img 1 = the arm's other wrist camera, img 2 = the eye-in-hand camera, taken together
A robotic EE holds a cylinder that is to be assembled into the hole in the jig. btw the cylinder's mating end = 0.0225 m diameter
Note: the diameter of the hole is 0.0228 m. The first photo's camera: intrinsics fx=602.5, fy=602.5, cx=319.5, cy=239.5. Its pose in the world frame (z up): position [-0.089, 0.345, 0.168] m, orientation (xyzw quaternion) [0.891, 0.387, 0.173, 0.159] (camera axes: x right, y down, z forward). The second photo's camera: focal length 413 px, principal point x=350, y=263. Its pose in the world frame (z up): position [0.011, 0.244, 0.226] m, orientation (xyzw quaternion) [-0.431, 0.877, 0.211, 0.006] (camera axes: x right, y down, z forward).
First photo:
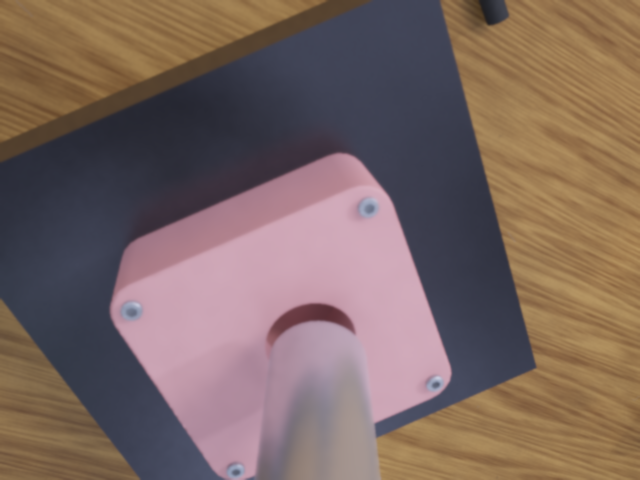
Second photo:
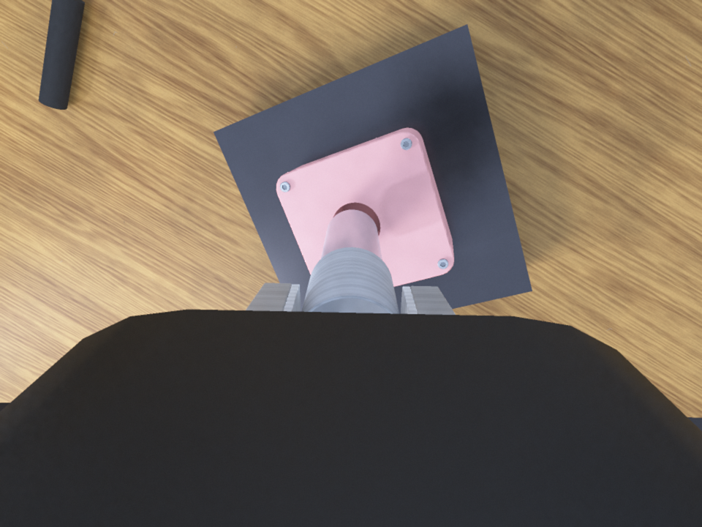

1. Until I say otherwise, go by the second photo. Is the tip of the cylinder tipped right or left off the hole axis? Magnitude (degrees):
left, 11°
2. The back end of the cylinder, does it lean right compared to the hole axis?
yes
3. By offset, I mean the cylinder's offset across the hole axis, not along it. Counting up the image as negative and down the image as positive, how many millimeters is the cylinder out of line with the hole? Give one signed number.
+0.9 mm
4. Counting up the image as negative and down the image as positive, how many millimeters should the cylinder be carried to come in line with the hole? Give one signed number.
-0.9 mm
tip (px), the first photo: x=317, y=362
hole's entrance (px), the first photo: x=311, y=342
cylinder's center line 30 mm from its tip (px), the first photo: x=317, y=460
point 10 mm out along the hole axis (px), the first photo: x=318, y=367
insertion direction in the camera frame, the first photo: [-0.19, -0.42, 0.89]
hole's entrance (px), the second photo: x=355, y=226
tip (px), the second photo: x=352, y=234
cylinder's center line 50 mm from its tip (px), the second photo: x=351, y=281
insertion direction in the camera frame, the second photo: [0.19, -0.36, 0.91]
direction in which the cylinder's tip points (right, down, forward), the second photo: [0.01, -0.37, 0.93]
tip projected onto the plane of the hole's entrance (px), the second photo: x=355, y=228
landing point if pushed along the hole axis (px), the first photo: x=311, y=339
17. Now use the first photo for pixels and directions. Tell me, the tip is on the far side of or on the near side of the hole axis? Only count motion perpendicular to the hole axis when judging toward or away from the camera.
near side
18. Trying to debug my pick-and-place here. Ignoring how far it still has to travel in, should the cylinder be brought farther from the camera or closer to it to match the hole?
Farther
